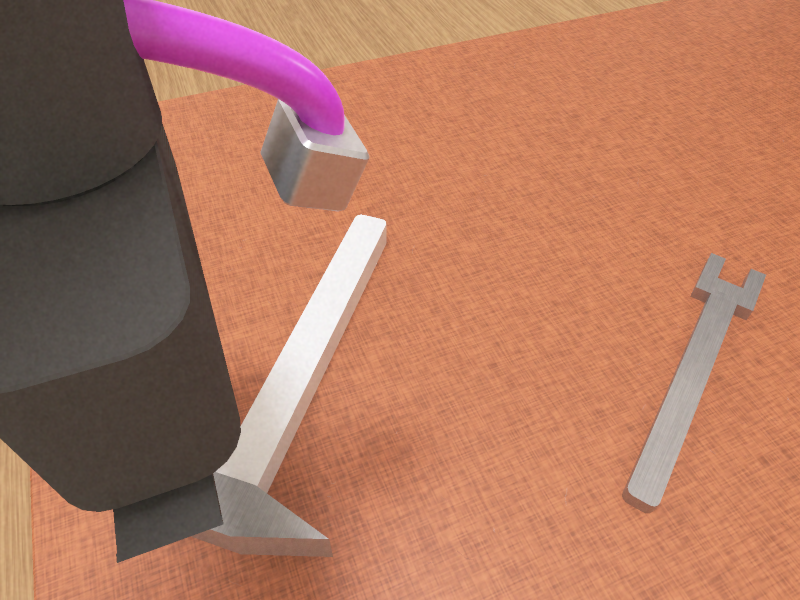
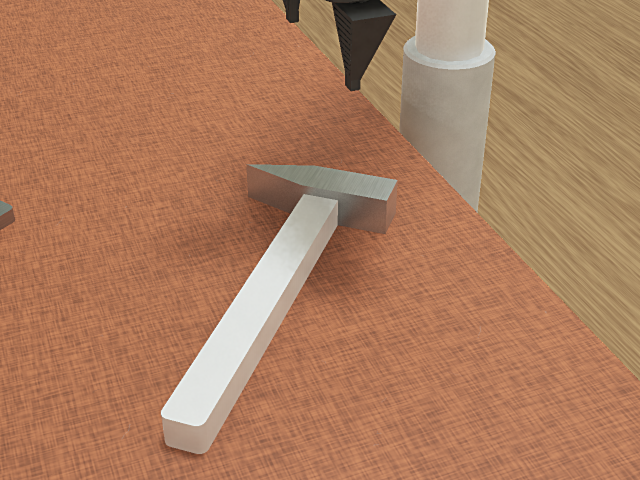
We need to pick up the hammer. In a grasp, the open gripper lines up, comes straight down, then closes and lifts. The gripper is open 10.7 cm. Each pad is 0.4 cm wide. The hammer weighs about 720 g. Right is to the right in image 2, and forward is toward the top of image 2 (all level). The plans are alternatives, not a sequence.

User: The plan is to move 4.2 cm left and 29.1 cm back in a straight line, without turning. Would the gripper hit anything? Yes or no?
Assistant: No

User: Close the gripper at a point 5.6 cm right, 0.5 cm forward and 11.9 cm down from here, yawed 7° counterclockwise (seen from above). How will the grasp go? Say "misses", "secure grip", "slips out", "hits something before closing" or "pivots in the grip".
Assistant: slips out
